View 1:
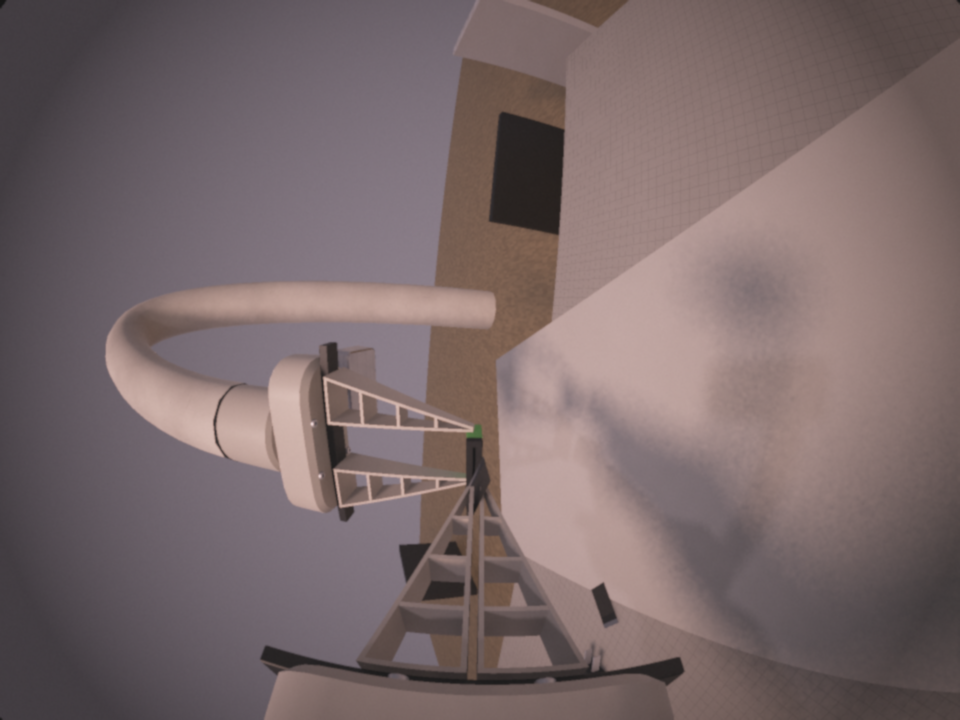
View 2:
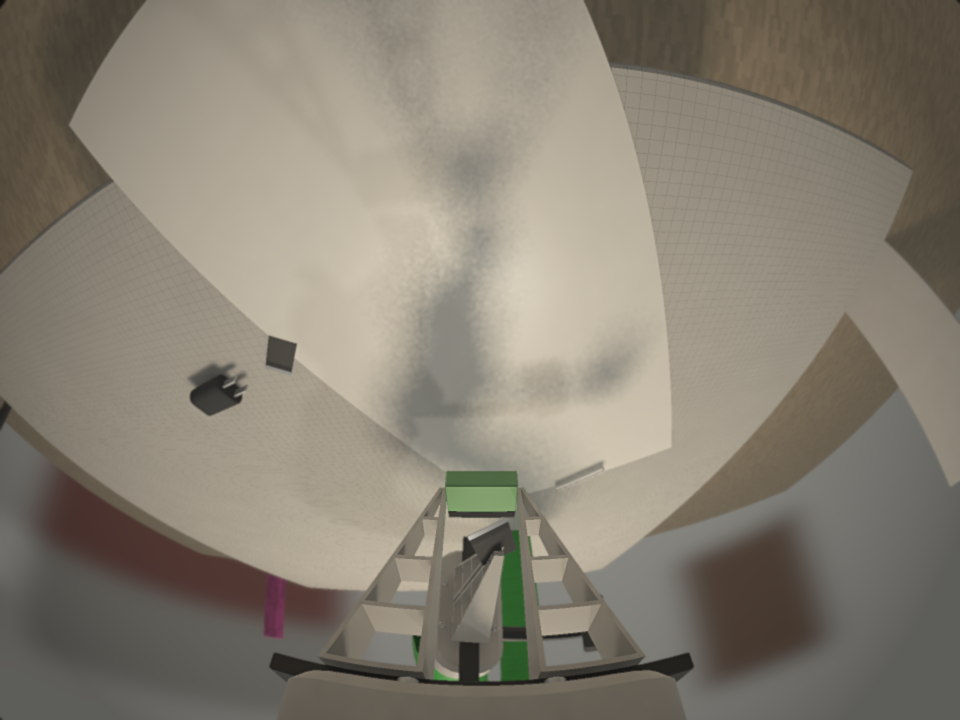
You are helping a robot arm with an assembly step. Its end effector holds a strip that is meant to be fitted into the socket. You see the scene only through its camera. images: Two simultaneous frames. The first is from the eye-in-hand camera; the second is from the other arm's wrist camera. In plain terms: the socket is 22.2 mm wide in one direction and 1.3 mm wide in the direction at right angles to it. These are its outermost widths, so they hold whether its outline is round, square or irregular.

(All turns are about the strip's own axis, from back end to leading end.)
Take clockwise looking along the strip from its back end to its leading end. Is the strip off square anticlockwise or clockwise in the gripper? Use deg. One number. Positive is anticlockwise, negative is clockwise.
-23.4
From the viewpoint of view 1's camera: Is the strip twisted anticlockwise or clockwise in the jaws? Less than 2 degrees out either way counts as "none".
clockwise
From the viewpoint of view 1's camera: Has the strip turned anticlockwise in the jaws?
no
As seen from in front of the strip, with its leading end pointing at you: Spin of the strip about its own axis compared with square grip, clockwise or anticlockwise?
anticlockwise
